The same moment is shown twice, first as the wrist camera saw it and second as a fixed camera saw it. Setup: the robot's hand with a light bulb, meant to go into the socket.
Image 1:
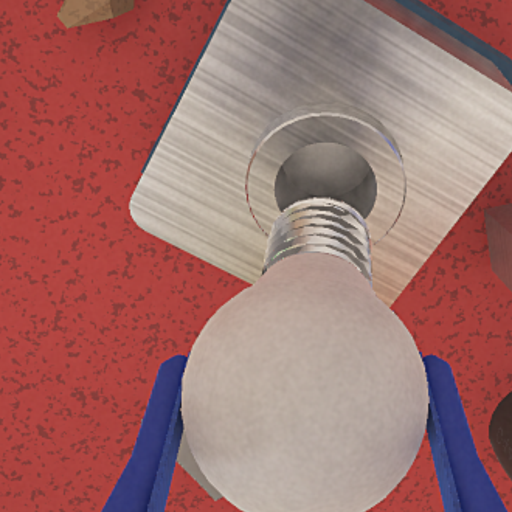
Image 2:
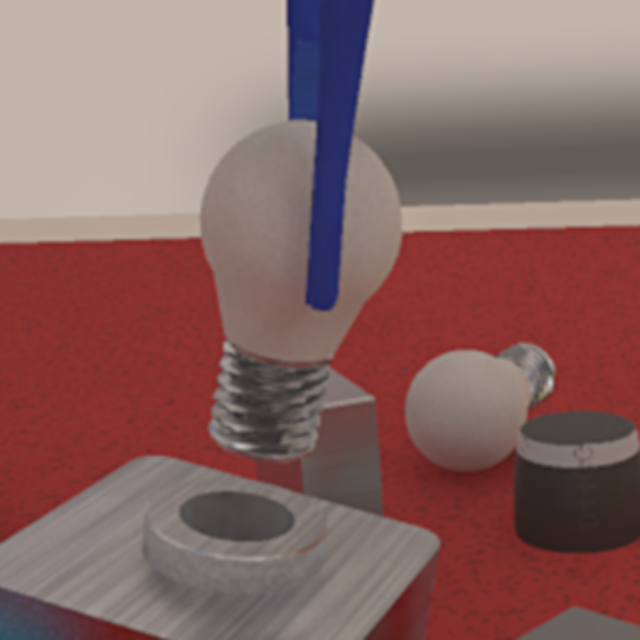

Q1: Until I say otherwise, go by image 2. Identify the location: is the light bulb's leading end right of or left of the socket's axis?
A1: Right
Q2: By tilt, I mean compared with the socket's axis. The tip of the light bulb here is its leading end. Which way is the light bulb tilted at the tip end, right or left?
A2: Left
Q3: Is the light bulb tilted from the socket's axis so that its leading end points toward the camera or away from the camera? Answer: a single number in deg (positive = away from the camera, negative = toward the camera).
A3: 2
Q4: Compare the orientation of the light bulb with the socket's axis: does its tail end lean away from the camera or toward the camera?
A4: Toward
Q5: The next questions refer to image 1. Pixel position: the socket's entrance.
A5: (325, 190)
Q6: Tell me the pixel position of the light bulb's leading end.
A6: (320, 239)
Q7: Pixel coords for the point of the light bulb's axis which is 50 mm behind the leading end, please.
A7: (294, 495)
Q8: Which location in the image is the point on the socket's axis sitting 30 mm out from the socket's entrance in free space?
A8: (323, 280)
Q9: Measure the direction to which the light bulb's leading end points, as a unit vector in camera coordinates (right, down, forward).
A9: [0.07, -0.53, 0.85]
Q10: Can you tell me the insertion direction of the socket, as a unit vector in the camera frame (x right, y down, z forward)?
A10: [0.03, -0.48, 0.88]
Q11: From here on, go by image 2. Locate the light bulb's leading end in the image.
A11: (261, 439)
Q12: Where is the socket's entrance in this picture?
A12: (237, 515)
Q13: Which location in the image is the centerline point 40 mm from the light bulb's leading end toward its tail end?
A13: (306, 194)
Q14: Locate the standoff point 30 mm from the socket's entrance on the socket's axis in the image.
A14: (256, 338)
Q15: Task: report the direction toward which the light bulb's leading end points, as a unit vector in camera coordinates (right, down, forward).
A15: [-0.22, 0.91, 0.37]
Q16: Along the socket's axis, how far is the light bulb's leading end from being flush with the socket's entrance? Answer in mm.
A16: 14 mm
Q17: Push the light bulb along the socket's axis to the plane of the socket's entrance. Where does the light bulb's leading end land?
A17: (253, 518)
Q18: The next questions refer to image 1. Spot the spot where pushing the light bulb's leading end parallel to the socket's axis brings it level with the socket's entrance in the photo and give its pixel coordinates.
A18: (322, 203)
